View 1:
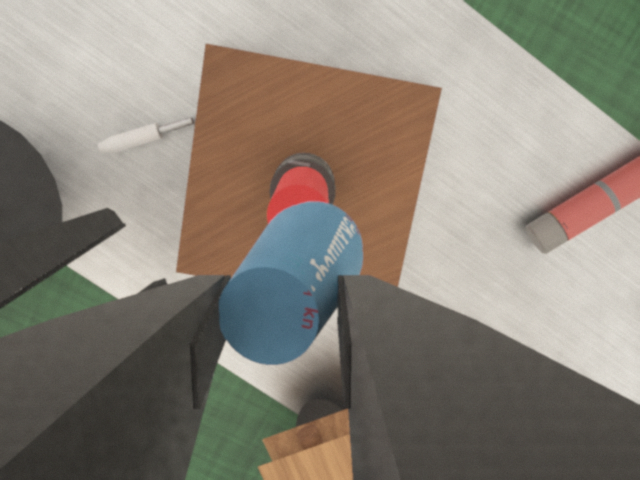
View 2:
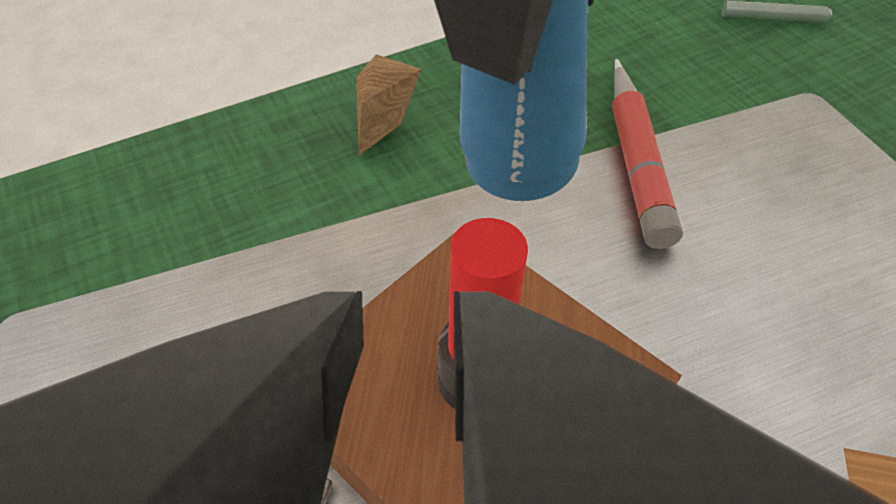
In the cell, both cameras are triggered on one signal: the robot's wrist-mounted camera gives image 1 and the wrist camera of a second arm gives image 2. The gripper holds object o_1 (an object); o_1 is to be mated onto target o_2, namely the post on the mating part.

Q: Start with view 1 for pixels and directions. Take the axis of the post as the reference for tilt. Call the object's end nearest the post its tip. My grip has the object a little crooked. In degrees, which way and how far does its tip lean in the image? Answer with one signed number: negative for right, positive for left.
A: -9°

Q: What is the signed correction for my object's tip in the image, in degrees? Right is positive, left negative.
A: -9°

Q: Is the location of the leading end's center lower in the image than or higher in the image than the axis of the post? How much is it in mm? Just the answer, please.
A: Lower, 3 mm

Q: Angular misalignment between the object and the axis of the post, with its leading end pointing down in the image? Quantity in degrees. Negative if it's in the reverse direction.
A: 1
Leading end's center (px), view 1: [315, 247]
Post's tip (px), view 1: [298, 215]
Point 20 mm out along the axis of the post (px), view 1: [296, 227]
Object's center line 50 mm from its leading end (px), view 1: [278, 301]
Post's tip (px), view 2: [489, 246]
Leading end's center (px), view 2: [521, 155]
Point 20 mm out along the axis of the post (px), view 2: [493, 198]
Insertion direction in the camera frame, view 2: [-0.01, 0.62, 0.78]
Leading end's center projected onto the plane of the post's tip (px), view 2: [511, 237]
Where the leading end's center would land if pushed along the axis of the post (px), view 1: [316, 225]
